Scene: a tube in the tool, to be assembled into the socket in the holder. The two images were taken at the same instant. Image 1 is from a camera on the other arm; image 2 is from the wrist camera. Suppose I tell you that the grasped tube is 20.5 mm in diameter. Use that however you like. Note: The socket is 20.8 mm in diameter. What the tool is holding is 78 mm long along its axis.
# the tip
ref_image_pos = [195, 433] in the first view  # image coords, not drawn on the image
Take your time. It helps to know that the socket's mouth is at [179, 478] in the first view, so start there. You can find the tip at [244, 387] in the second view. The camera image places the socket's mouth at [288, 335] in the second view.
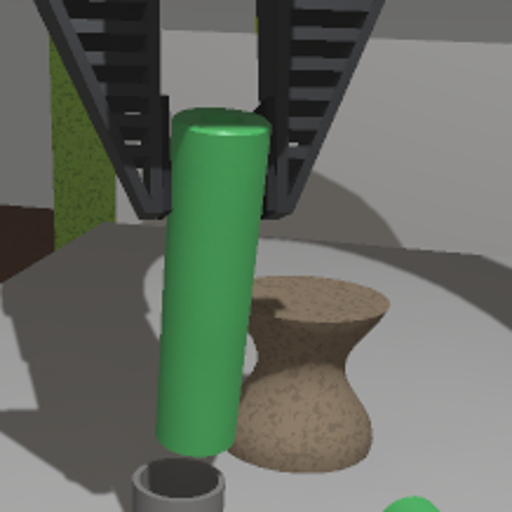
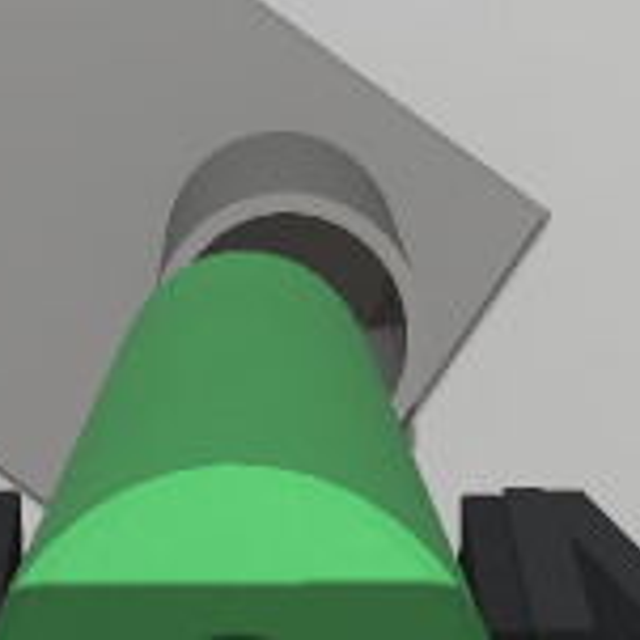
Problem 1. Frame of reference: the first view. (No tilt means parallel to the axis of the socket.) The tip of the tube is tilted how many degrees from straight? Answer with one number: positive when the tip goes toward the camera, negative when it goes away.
-8.0°
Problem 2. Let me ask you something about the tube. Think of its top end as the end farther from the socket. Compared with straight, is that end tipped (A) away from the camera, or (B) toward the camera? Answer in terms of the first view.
B
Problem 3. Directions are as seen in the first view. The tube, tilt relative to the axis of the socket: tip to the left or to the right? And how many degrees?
left, 1.8 degrees
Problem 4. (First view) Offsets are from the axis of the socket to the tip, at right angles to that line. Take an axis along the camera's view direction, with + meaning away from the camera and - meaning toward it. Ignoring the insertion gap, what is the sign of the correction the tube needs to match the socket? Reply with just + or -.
-
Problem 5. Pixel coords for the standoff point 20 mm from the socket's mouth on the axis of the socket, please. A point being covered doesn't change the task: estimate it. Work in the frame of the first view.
[181, 408]
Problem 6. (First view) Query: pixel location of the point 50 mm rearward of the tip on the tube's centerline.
[210, 247]
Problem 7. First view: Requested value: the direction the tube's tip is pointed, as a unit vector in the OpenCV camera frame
[-0.06, 0.82, 0.57]
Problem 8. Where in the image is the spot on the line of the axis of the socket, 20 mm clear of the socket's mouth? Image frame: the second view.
[295, 416]
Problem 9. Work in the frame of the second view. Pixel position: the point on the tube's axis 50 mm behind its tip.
[241, 563]
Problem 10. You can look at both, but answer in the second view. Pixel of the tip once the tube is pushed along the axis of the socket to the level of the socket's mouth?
[244, 338]
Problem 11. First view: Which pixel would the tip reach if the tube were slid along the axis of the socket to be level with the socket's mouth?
[193, 477]
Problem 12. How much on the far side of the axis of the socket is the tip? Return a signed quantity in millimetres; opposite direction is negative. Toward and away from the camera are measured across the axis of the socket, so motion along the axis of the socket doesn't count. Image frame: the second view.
0.1
